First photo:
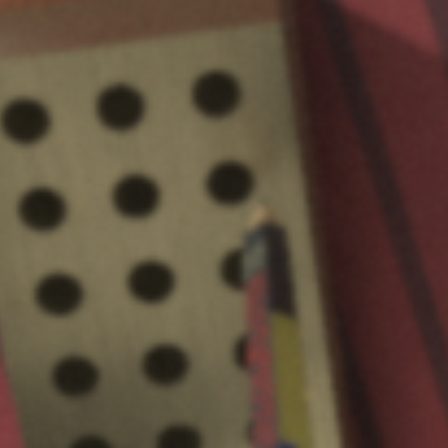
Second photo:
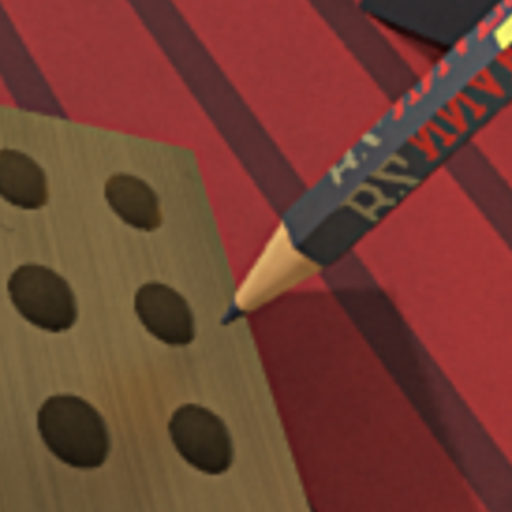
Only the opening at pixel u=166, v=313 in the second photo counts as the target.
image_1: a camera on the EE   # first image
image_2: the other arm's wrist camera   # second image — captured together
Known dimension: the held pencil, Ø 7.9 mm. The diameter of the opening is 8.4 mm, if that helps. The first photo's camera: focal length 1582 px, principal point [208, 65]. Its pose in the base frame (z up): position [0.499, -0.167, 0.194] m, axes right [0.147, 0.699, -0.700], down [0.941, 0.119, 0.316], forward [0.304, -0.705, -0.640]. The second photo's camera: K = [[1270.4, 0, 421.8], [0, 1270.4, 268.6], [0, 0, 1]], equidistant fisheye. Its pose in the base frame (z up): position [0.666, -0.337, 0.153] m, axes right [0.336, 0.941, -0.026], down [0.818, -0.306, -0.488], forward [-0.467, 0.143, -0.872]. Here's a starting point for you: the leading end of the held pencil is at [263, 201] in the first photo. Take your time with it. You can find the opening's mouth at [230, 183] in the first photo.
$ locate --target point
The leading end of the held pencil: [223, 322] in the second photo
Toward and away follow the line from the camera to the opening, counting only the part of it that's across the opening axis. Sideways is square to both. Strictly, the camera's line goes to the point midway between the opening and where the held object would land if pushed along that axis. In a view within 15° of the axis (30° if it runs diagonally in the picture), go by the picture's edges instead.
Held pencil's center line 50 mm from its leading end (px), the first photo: [275, 349]
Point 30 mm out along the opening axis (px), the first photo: [233, 261]
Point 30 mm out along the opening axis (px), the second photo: [333, 145]
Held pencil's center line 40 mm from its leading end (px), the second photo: [466, 90]
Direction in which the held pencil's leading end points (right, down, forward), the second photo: [-0.65, 0.56, 0.52]
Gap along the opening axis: 3 mm
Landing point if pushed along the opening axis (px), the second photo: [207, 337]
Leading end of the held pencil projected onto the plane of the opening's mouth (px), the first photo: [262, 193]
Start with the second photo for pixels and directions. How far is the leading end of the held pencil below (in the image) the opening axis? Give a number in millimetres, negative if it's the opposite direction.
5
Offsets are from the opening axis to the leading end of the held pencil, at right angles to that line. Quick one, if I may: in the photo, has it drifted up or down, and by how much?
Down, 5 mm
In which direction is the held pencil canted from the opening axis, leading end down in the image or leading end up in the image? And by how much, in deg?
0.0 deg
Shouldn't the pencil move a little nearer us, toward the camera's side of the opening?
Yes
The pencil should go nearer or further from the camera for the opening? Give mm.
Nearer, 2 mm.
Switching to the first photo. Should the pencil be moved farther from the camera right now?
No
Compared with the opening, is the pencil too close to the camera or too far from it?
Too far
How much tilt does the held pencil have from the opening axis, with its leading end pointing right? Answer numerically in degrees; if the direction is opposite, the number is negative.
0.0
